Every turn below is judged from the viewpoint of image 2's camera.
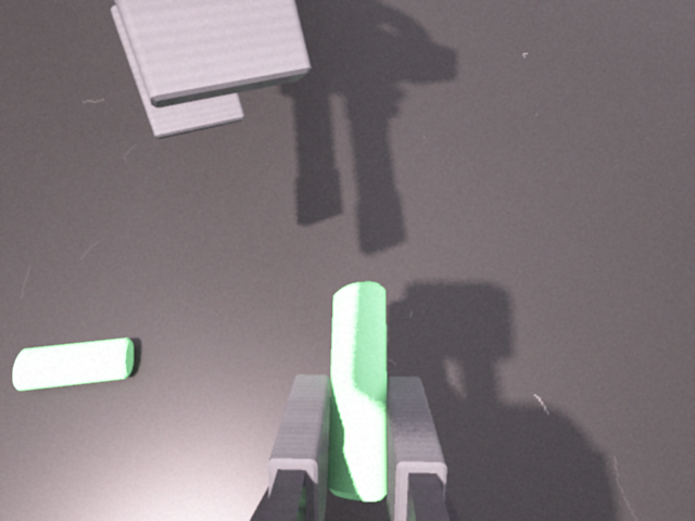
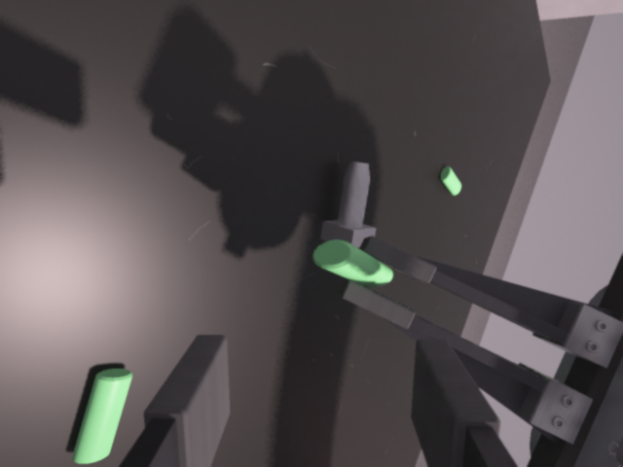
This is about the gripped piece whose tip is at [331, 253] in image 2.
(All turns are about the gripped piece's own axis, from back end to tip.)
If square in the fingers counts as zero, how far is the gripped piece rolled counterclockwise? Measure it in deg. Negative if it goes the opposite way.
+27

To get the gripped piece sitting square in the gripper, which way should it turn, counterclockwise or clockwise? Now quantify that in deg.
Clockwise, 27°
